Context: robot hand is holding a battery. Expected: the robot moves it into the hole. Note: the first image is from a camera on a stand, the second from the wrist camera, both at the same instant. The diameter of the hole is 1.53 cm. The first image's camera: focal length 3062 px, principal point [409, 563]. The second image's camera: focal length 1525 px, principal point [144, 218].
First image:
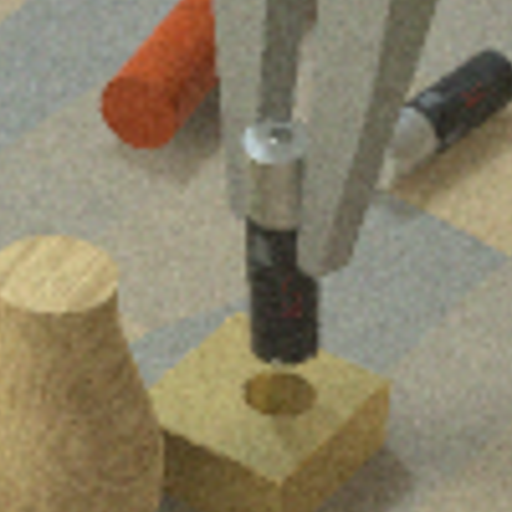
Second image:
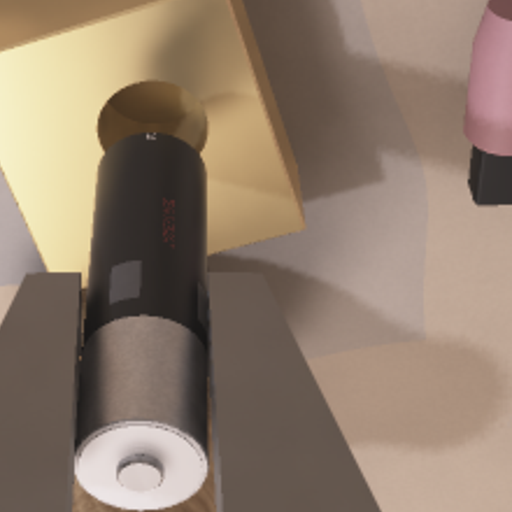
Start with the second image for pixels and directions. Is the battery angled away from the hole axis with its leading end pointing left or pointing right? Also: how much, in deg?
1 degree right
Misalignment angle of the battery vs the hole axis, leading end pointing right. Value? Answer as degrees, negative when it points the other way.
1
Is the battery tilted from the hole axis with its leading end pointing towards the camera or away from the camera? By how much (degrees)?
5 degrees towards
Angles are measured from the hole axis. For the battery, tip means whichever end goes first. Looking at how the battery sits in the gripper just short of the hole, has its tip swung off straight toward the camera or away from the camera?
Its tip has swung 5° toward the camera.
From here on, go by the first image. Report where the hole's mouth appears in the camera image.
[279, 394]
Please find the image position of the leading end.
[285, 344]
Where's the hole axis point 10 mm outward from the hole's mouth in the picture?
[282, 354]
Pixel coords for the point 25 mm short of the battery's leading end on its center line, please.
[282, 245]
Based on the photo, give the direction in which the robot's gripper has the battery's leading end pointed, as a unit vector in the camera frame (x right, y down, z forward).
[-0.01, 0.72, 0.69]
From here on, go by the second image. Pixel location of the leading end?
[151, 175]
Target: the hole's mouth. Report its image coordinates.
[152, 129]
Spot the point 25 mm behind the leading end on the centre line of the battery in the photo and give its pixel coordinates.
[146, 305]
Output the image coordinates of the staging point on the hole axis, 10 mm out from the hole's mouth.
[152, 168]
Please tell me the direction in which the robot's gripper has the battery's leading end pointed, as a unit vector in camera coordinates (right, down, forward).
[0.03, -0.63, 0.77]
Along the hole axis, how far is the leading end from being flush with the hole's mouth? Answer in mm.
12.3 mm
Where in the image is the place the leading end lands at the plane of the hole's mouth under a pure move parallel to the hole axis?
[152, 126]
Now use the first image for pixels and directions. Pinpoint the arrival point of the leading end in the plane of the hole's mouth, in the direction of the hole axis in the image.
[281, 393]
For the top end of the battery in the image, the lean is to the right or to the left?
left
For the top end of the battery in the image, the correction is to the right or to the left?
right
